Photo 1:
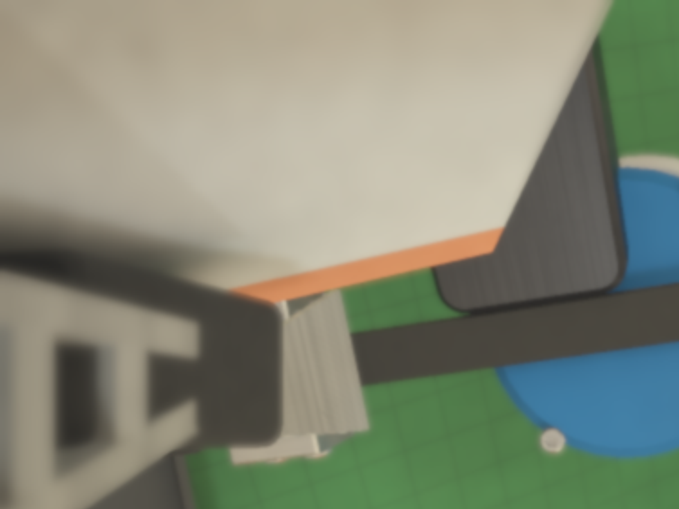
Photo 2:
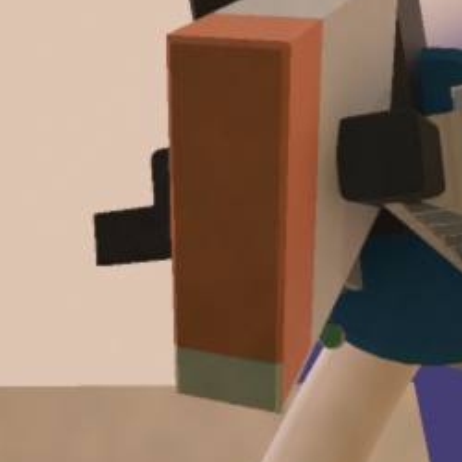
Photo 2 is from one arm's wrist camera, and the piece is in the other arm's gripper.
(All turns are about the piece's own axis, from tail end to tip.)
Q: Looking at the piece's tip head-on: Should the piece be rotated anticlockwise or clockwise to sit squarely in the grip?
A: Anticlockwise

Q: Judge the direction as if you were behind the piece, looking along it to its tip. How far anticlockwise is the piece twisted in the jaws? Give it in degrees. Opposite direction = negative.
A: 15

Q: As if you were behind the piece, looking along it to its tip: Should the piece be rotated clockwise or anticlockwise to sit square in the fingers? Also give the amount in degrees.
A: Clockwise, 15 deg

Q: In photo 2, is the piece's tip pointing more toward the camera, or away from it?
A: Toward
